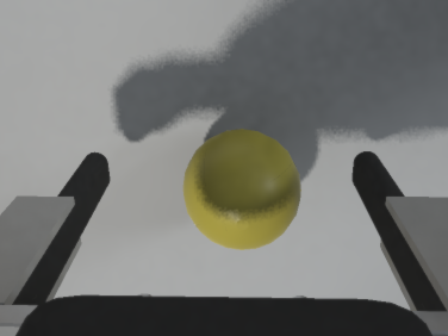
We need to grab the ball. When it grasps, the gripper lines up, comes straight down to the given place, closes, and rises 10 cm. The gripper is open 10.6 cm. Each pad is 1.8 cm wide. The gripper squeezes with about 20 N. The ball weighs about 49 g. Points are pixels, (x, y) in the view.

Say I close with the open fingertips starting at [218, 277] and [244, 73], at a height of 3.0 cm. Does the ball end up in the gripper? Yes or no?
Yes
